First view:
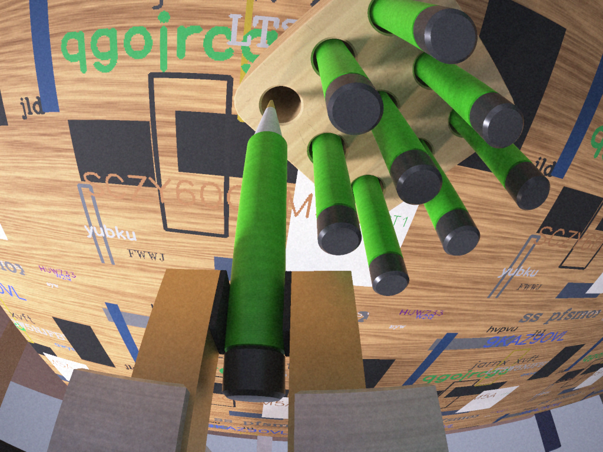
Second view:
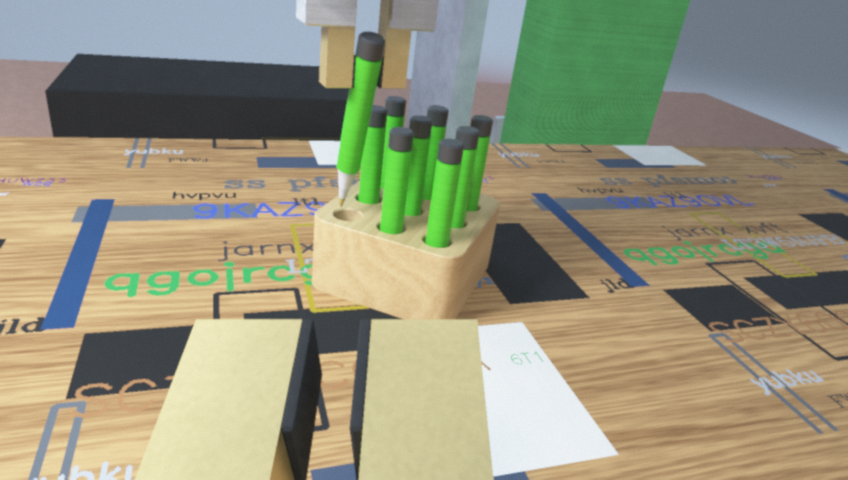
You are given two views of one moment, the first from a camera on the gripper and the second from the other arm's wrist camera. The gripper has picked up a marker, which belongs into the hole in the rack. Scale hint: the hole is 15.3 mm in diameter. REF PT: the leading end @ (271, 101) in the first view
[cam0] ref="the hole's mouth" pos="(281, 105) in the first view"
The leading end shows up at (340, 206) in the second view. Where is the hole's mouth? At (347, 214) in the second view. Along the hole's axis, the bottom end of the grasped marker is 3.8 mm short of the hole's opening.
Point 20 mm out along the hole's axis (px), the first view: (277, 125)
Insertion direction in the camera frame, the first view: [0.00, -0.64, 0.77]
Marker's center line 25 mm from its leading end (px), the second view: (347, 169)
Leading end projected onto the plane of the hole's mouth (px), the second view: (340, 212)
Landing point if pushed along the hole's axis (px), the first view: (272, 98)
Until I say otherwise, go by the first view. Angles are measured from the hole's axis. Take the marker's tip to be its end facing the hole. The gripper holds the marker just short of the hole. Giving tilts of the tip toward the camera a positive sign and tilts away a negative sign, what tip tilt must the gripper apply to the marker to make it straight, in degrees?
-13°
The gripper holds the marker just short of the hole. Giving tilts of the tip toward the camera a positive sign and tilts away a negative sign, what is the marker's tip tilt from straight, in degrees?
+13°
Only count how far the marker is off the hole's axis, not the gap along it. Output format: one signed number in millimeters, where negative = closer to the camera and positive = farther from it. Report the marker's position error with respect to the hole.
-2
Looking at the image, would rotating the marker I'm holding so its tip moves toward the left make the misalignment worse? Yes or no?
Yes
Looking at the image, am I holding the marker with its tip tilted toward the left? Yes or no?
Yes
